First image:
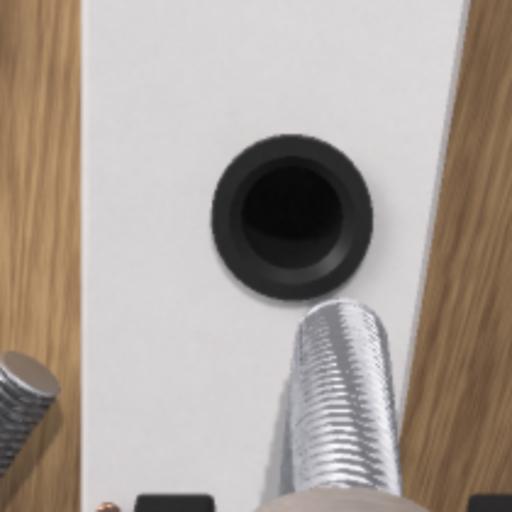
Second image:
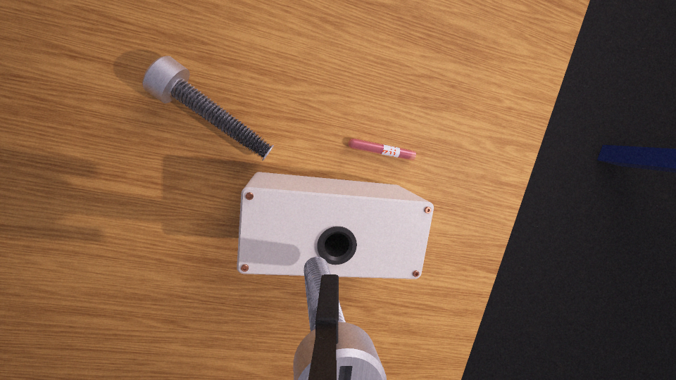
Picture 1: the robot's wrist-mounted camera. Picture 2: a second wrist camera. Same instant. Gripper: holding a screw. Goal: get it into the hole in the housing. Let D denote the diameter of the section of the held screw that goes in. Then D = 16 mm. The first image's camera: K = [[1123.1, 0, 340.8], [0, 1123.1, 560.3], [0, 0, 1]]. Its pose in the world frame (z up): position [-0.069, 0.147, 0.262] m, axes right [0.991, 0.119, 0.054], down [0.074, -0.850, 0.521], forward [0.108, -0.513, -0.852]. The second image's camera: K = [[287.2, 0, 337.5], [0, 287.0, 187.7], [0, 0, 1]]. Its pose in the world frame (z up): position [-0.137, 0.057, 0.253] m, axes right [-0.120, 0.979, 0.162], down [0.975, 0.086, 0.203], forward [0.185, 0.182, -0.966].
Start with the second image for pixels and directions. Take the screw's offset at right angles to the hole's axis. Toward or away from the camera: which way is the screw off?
Away from the camera
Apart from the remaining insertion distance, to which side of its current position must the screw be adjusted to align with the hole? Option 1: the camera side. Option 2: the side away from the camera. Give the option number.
1
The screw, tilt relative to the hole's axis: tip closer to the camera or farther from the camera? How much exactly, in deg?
Farther, 3°
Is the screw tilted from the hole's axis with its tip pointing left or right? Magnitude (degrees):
Left, 1°
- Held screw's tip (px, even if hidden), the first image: (341, 341)
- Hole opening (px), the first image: (292, 222)
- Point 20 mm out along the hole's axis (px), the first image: (294, 256)
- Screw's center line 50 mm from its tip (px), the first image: (341, 478)
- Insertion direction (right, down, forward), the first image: [-0.05, -0.52, 0.85]
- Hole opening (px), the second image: (337, 246)
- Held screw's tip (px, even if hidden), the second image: (315, 267)
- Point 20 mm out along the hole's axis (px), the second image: (342, 259)
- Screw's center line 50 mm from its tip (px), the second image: (325, 312)
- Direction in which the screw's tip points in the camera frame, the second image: [-0.16, -0.15, 0.98]
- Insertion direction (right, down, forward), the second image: [-0.16, -0.20, 0.97]
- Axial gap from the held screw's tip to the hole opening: 1.42 cm
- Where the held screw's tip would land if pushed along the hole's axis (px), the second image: (314, 258)
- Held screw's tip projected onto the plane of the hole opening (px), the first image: (336, 313)
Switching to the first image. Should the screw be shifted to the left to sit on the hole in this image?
Yes
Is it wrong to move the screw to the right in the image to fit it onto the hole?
Yes
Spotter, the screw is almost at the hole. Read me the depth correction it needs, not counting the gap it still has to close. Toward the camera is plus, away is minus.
+17.0 mm
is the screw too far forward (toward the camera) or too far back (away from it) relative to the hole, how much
too far back, 17.0 mm
